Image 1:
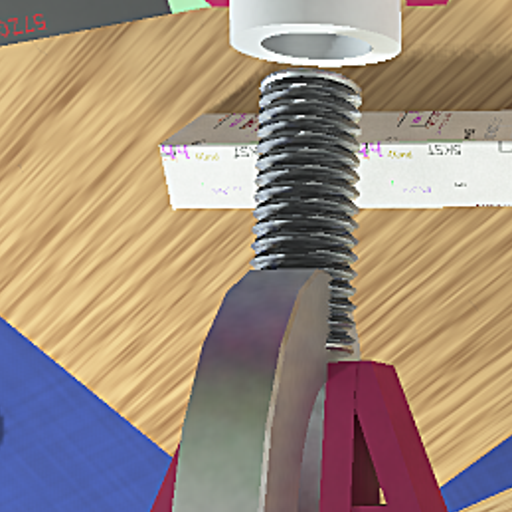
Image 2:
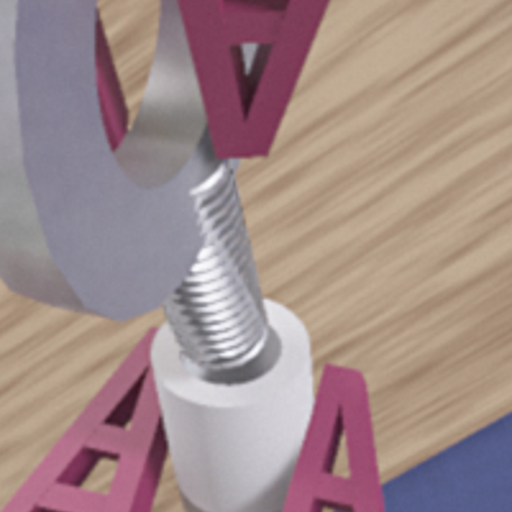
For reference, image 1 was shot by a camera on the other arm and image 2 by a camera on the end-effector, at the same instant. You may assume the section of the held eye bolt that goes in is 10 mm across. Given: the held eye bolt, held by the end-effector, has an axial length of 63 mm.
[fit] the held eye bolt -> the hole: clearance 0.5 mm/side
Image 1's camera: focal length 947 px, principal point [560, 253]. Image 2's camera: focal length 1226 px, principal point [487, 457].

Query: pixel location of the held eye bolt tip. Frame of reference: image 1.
[311, 86]
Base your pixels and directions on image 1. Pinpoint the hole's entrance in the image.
[317, 46]
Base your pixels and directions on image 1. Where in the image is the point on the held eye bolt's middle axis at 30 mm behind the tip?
[299, 393]
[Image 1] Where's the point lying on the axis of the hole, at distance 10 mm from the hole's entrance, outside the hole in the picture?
[318, 145]
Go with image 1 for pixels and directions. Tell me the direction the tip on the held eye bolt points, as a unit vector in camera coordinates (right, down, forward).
[-0.02, -0.97, 0.22]
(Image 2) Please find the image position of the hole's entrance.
[231, 348]
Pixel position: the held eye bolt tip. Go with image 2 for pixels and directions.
[221, 332]
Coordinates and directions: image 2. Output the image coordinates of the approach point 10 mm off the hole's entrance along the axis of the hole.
[221, 279]
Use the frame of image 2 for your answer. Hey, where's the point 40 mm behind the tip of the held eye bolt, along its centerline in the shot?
[135, 27]
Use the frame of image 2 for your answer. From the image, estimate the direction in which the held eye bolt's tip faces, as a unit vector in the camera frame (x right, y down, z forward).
[-0.03, 0.48, 0.88]
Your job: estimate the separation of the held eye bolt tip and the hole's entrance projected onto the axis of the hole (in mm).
4.5 mm
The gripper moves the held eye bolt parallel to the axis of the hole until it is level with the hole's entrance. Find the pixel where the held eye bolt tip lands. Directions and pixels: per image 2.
[225, 362]
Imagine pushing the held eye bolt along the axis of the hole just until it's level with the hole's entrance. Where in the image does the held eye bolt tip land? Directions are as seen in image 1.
[311, 41]
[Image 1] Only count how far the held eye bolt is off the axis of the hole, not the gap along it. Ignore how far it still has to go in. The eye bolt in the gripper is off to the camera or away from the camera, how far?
To the camera, 2.0 mm.
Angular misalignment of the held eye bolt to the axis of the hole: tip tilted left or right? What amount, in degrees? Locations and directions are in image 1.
Right, 2.5°
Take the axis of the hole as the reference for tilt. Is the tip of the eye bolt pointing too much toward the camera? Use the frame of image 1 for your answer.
No
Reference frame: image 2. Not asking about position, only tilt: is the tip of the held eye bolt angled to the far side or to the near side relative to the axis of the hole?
Far side
